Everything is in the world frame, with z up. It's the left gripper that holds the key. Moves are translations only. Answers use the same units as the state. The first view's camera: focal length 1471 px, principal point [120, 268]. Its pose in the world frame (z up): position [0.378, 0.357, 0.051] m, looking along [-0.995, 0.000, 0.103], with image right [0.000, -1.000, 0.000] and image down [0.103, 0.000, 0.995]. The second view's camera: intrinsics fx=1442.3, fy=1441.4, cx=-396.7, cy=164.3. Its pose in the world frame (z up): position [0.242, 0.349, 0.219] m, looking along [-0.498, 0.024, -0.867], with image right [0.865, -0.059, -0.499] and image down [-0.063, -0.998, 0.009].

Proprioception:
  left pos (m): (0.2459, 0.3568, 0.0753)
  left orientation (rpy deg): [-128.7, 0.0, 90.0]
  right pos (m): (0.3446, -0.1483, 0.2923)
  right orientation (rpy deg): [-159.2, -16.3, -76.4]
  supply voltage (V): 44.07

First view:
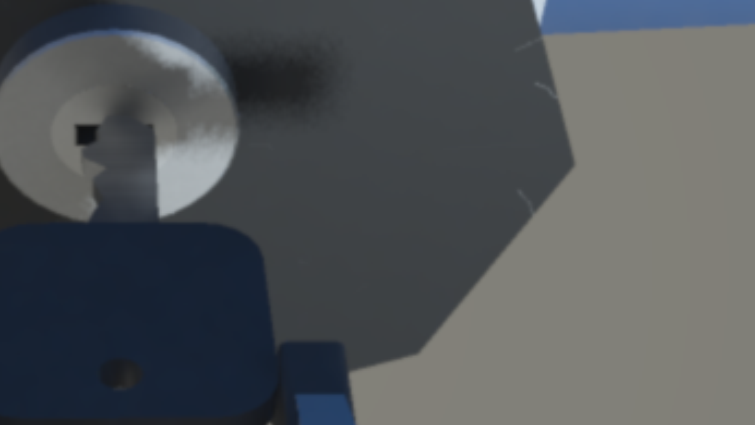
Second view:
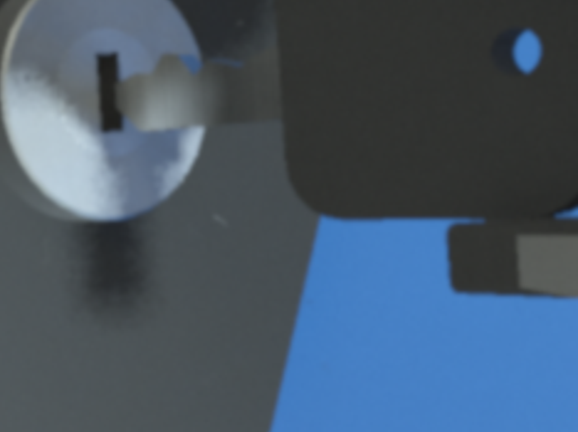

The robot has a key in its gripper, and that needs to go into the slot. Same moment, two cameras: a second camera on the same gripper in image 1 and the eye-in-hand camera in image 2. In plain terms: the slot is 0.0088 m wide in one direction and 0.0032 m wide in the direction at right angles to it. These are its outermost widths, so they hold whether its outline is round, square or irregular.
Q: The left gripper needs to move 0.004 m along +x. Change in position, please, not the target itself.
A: (0.0040, 0.0000, 0.0000)
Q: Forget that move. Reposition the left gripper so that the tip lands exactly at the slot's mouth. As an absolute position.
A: (0.2446, 0.3572, 0.0765)
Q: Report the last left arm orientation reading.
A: [-128.7, 0.0, 90.0]
